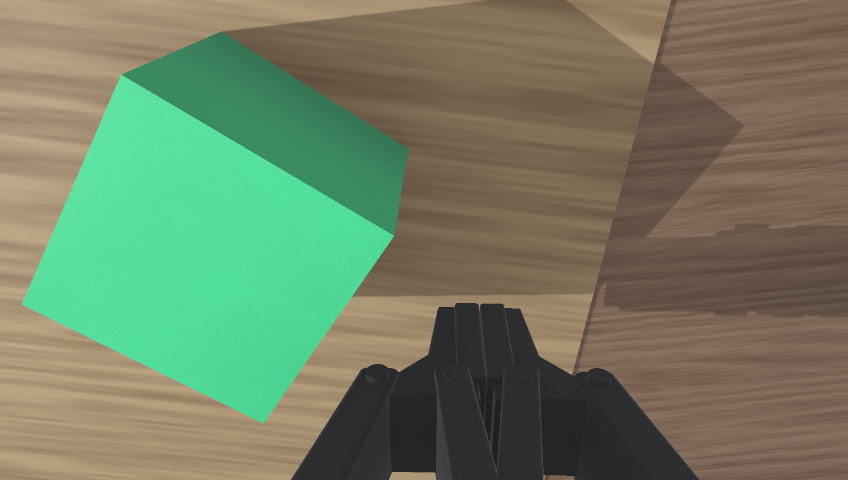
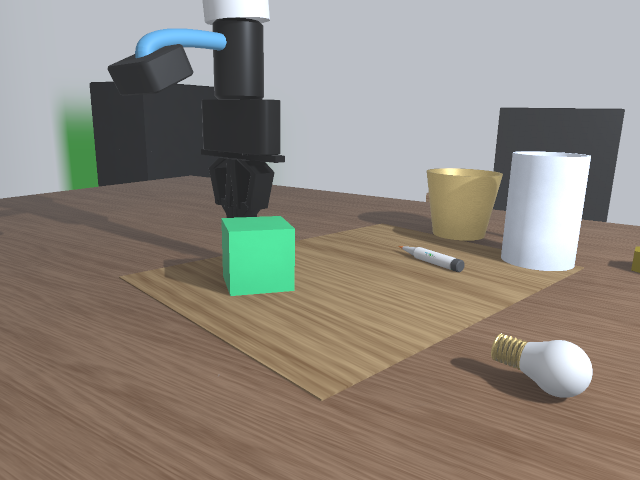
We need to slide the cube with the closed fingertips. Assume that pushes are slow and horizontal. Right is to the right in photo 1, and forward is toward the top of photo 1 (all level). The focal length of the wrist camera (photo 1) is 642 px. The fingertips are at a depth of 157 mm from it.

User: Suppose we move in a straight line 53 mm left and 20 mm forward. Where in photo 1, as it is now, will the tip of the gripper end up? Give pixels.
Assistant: (252, 265)

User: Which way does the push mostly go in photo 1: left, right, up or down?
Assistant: left

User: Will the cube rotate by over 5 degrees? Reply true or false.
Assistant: true
